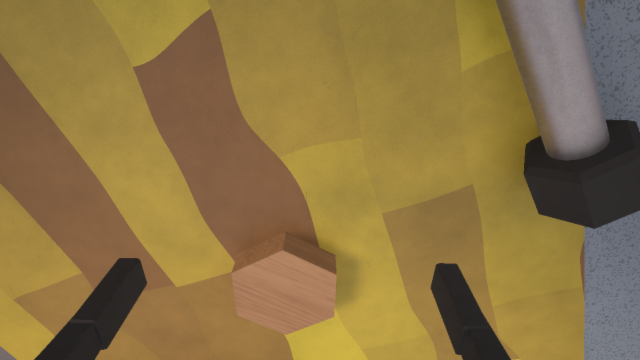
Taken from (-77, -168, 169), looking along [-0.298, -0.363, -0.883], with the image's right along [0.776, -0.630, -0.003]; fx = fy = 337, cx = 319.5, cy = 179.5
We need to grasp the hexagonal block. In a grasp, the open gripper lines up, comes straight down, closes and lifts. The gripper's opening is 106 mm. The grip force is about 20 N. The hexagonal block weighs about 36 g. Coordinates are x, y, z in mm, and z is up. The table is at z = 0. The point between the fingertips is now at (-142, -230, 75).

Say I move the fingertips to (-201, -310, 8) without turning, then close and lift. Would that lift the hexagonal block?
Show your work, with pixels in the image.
Open fingertips: (232, 311) and (387, 313)
Their height above the table: 8 mm
Way in: clear.
The fingers overlap it by 10 mm from their tips.
They meet a corner or a slope.
That's too steep for friction to hold.
Answer: No.
